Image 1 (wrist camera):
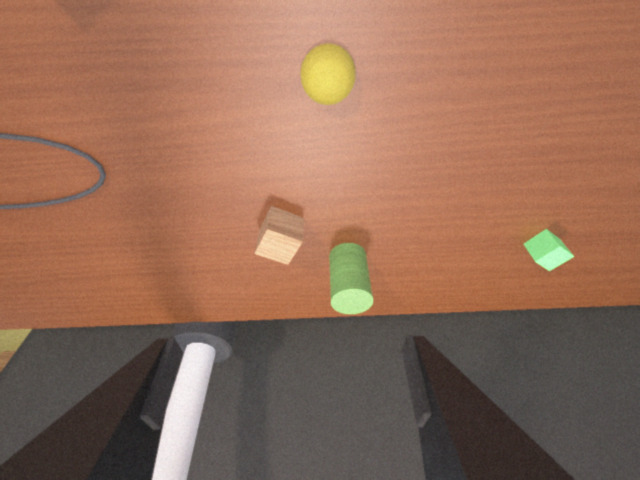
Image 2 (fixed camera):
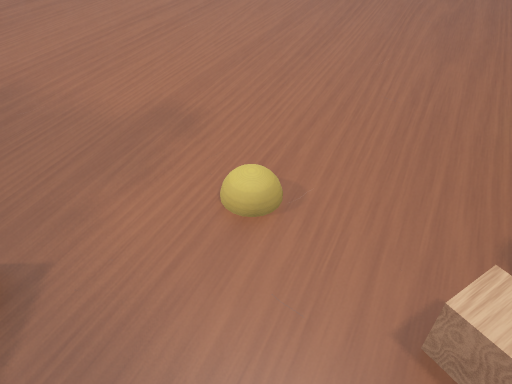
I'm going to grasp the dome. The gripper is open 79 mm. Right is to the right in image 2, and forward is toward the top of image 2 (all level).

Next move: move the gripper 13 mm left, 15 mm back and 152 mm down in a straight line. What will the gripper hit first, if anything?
Nothing
